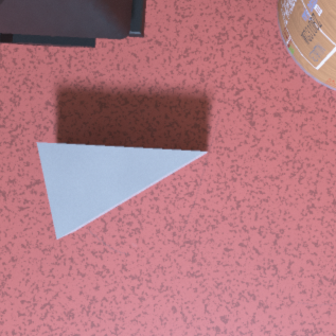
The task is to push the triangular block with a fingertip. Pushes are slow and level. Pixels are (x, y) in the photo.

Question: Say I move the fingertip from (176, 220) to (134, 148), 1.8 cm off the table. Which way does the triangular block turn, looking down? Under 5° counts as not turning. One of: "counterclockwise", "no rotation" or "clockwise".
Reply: counterclockwise
